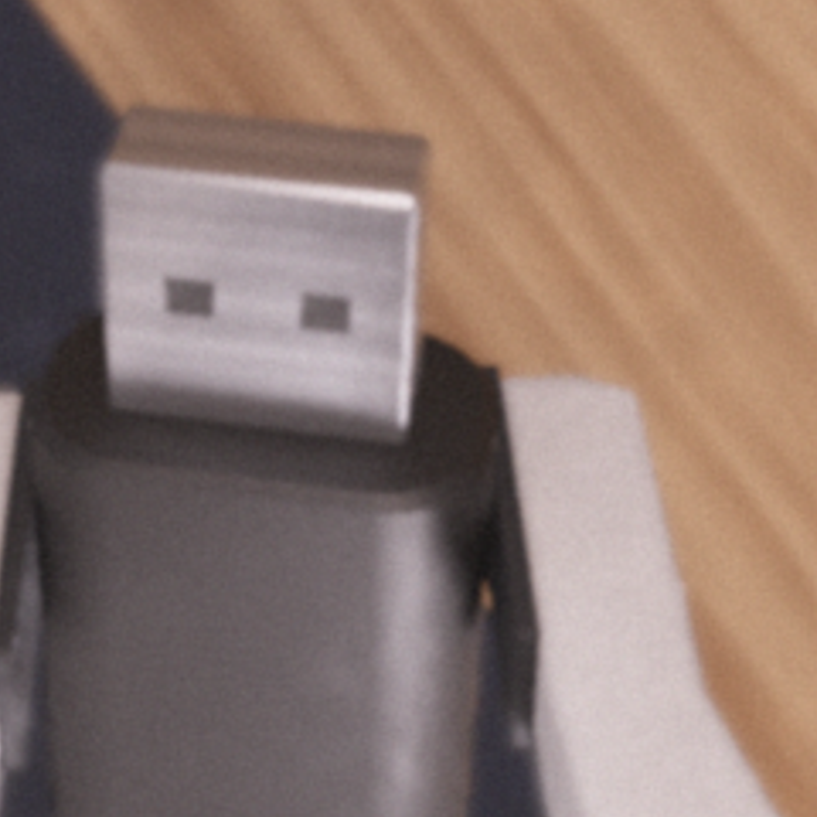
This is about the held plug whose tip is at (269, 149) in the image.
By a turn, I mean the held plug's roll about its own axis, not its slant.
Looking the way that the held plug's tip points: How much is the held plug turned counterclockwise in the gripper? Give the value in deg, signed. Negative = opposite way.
+11
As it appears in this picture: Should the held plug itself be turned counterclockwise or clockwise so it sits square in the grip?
counterclockwise
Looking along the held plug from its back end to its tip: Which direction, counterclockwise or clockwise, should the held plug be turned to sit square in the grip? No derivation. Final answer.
clockwise
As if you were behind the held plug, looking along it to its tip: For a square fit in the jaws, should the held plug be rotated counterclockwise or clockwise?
clockwise
